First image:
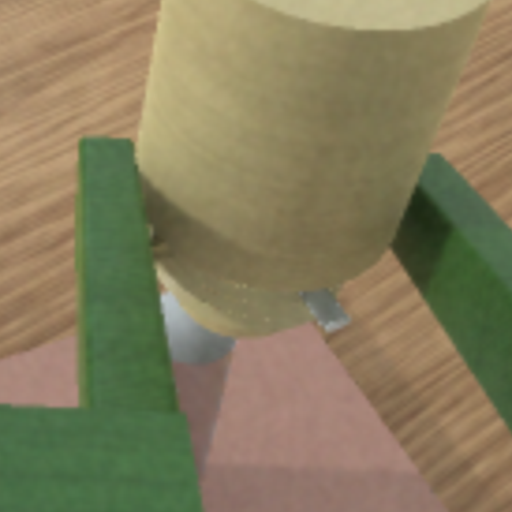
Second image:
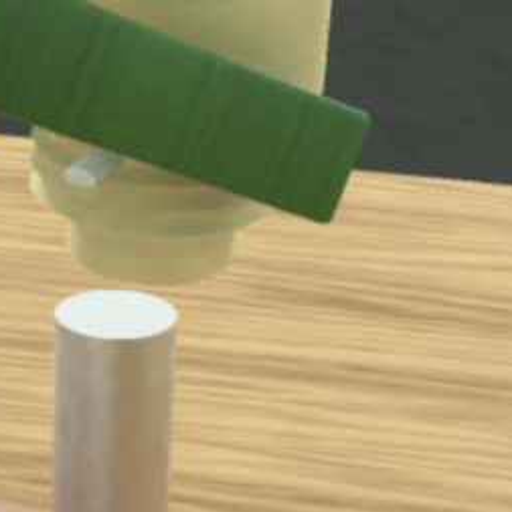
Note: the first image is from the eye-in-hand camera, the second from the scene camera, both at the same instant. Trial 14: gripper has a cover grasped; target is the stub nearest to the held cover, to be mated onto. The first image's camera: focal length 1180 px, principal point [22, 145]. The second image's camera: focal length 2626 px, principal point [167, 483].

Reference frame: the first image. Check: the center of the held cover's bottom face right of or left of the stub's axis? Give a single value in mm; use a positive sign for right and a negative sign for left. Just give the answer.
5.8
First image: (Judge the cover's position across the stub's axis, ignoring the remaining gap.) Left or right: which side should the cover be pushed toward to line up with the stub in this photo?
left
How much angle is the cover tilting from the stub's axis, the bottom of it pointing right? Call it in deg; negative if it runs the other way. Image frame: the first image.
-2
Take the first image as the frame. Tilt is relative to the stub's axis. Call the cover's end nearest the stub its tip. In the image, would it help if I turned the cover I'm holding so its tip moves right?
Yes
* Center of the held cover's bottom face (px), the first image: [235, 286]
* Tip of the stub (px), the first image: [190, 325]
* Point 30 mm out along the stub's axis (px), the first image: [214, 204]
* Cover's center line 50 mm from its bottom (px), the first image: [303, 49]
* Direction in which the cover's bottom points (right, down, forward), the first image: [-0.05, 0.71, 0.70]
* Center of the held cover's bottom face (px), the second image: [150, 251]
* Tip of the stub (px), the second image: [115, 313]
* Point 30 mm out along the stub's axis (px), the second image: [122, 91]
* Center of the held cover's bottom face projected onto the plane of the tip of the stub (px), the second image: [147, 328]
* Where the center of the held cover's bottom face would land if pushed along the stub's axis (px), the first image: [226, 326]
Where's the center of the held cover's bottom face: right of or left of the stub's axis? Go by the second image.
Right
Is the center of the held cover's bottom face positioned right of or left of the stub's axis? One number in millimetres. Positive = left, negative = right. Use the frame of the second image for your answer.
-4.1
